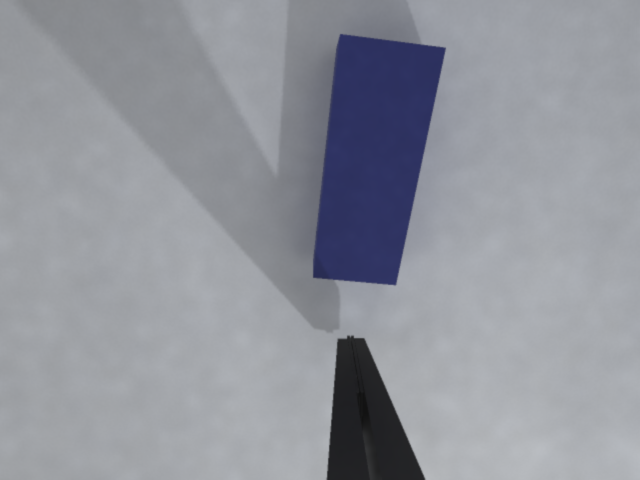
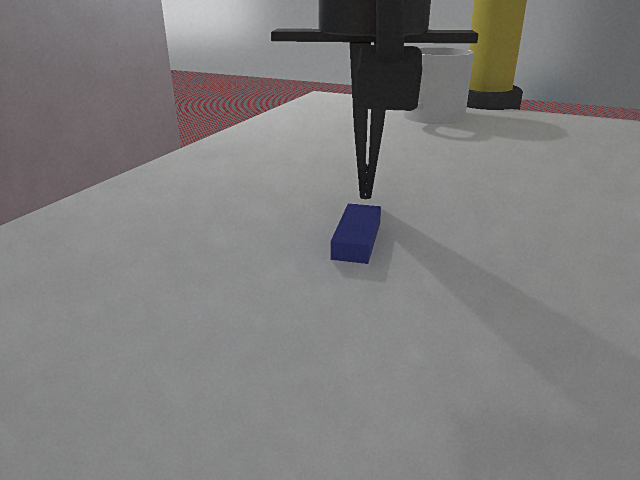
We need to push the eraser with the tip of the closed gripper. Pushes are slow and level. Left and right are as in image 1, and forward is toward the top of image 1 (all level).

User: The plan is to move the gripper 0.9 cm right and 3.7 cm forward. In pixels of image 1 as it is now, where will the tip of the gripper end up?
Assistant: (386, 246)

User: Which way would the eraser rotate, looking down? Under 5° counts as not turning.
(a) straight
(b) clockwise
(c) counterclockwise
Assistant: c

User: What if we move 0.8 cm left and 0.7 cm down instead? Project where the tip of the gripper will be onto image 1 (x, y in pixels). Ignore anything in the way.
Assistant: (324, 339)

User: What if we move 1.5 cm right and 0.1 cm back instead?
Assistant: (397, 356)
